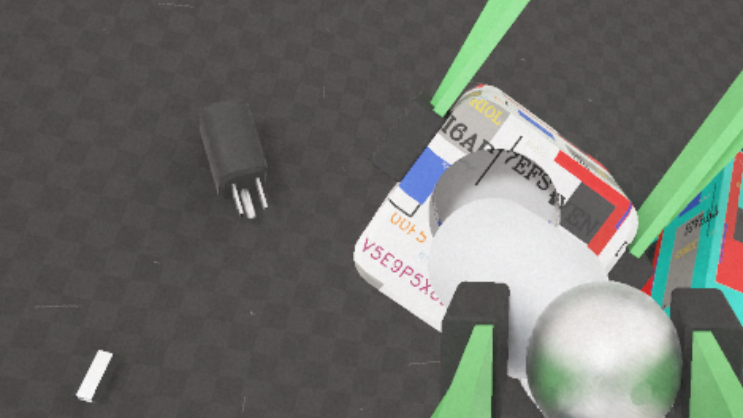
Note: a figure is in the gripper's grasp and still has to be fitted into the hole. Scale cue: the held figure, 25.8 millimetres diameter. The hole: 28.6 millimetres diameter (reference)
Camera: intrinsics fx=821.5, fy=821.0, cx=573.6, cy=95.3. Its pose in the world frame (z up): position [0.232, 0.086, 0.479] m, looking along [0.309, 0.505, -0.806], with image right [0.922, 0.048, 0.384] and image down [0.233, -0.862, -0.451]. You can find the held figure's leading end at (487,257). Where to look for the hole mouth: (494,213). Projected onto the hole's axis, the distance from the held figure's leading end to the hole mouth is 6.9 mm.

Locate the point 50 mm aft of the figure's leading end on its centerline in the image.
(587,346)

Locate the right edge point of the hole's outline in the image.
(560,212)

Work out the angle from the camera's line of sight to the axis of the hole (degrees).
13 degrees

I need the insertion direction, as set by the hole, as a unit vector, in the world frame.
[0.20, 0.57, -0.80]

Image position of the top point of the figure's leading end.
(487,199)

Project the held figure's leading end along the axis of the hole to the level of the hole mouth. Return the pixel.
(488,249)

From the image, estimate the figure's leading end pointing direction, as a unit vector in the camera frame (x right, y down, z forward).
[-0.40, -0.09, 0.91]

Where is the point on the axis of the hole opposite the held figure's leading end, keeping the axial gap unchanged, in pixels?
(494,221)

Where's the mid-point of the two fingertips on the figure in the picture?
(588,335)

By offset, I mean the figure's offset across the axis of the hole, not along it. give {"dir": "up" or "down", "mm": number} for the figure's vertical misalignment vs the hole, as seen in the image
{"dir": "down", "mm": 8}

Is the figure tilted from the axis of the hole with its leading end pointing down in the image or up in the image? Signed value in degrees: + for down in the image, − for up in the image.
-1

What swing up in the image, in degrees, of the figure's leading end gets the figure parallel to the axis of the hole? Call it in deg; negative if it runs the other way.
-1

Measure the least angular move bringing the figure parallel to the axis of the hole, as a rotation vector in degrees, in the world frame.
[4, -15, -10]

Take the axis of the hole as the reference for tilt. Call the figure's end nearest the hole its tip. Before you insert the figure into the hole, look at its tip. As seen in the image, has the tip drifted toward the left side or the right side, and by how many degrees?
The left side, 19 degrees

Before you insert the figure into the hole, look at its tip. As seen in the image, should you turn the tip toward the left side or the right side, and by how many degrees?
The right side, 19 degrees
